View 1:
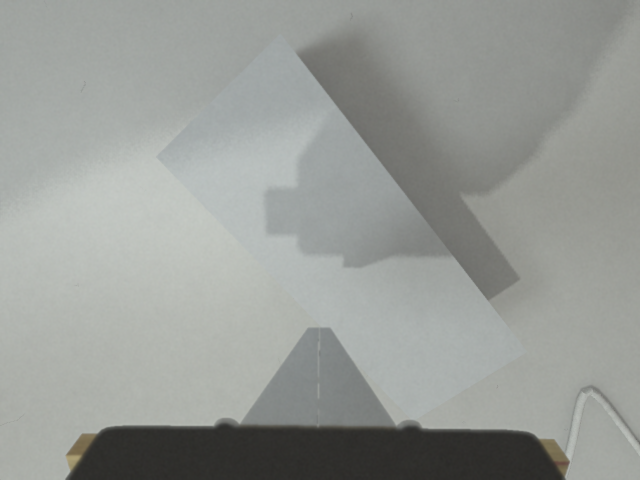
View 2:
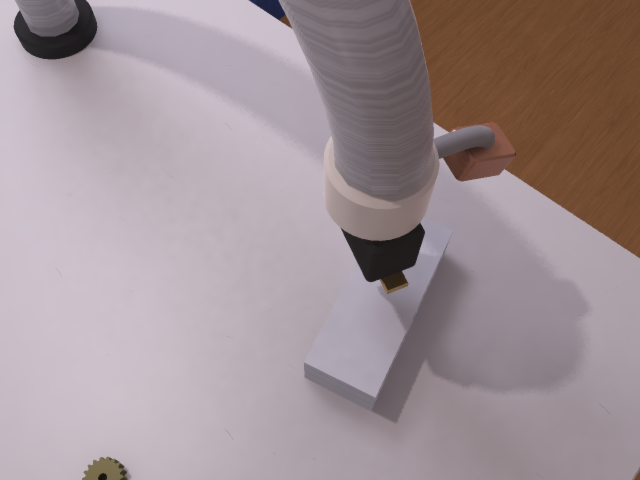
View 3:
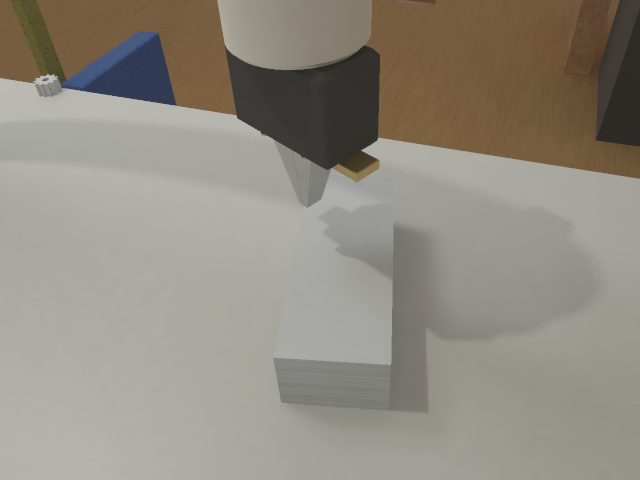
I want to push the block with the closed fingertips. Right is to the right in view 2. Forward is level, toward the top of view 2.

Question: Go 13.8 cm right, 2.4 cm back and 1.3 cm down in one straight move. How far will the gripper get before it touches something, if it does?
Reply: All the way
